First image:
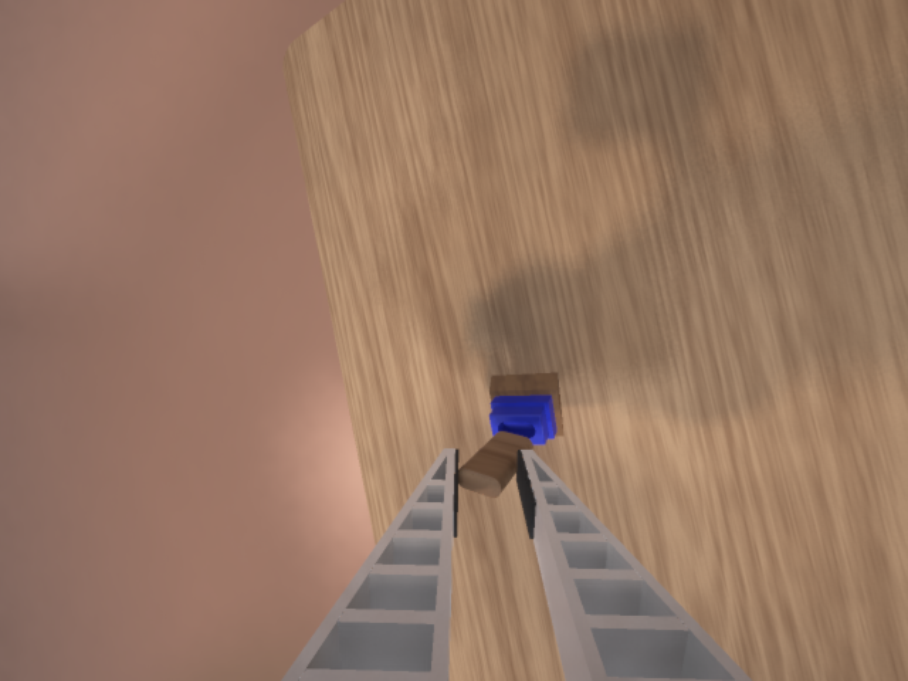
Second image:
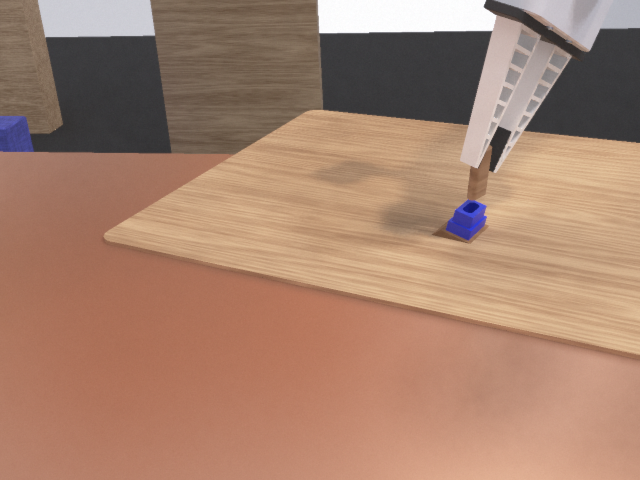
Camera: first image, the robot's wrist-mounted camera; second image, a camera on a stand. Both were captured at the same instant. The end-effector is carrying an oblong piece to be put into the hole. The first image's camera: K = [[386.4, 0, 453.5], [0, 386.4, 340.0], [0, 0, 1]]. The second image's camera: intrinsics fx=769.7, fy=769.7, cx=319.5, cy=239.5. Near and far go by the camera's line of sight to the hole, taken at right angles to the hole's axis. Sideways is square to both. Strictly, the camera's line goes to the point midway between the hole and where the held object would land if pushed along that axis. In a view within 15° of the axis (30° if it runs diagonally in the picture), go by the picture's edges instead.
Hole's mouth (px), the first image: [516, 430]
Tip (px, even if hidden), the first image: [514, 442]
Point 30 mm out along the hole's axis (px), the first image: [495, 468]
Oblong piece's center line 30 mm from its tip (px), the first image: [485, 474]
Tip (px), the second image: [476, 196]
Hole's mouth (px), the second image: [471, 207]
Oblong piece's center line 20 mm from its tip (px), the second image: [479, 170]
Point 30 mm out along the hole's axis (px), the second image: [482, 170]
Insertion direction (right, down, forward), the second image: [-0.14, 0.82, 0.55]
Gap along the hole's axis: 0.0093 m
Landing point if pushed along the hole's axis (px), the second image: [472, 207]
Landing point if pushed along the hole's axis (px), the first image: [519, 431]
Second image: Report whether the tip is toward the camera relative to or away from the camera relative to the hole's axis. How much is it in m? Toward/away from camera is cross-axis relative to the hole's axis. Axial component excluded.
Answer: Away, 0.0013 m
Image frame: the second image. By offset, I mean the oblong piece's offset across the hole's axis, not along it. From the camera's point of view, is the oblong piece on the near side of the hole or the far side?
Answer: The far side.
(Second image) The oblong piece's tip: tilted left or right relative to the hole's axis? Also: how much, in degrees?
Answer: Right, 8°
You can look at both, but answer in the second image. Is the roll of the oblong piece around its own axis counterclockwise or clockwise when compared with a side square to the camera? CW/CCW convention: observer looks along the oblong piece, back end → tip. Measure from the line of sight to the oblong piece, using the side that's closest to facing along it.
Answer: Clockwise
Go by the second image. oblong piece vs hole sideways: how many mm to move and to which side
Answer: 1.0 mm, left
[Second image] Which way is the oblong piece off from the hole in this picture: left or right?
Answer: right
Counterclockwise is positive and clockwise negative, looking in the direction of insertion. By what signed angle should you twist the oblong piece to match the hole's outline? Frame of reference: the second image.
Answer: +12°
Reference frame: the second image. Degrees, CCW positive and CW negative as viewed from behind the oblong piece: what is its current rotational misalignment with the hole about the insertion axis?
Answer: -12°
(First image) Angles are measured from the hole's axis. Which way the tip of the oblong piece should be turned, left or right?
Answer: It should be turned to the left.
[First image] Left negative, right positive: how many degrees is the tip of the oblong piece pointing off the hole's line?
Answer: 7°
